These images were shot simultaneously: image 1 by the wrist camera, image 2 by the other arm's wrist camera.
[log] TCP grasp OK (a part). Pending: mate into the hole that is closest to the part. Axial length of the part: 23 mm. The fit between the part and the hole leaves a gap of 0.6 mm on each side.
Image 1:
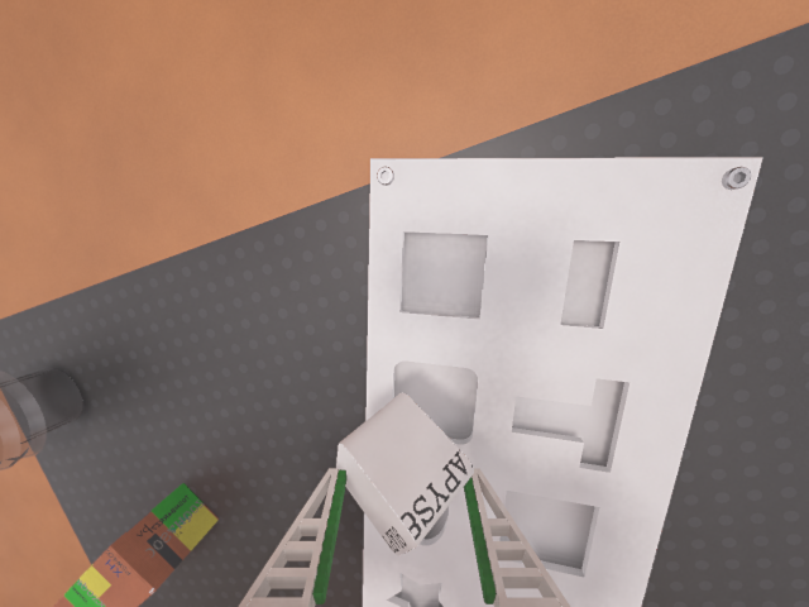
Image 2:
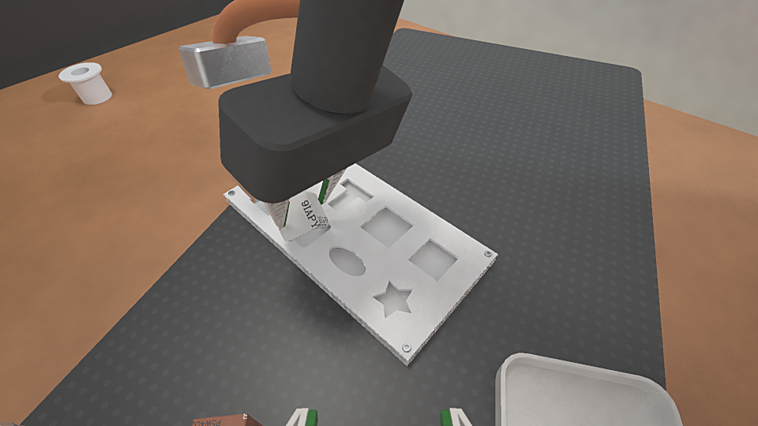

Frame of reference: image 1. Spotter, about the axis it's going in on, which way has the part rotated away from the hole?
Clockwise
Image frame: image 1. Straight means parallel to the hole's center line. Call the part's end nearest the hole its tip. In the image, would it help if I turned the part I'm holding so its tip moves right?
No
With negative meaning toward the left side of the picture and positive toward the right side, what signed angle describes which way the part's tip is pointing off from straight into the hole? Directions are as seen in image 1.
+31°
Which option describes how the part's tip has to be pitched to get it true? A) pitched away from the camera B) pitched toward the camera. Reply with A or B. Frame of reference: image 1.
A
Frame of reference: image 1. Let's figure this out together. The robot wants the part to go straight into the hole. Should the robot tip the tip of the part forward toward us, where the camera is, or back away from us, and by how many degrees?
Back away from us, 25 degrees.
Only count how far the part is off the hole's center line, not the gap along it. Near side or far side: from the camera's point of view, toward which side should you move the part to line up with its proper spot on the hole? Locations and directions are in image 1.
Near side
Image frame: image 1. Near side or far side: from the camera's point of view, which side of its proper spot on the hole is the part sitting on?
Far side
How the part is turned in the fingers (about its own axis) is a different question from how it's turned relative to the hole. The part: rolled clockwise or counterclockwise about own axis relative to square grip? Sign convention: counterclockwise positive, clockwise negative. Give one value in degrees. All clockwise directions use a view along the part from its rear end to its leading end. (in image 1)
-16
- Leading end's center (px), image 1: [425, 444]
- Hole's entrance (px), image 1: [432, 403]
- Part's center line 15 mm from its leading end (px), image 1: [390, 480]
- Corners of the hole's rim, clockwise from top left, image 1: [393, 359], [479, 369], [471, 446], [391, 433]
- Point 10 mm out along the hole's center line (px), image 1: [430, 418]
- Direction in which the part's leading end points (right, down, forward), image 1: [0.70, -0.41, 0.58]
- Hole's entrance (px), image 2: [306, 227]
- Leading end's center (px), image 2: [305, 216]
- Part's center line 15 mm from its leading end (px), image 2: [298, 215]
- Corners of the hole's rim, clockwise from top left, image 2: [279, 228], [309, 207], [333, 226], [304, 249]
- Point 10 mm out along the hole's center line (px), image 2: [304, 219]
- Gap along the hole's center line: 17.7 mm
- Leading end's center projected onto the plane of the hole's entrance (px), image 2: [309, 230]
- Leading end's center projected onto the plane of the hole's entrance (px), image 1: [430, 413]
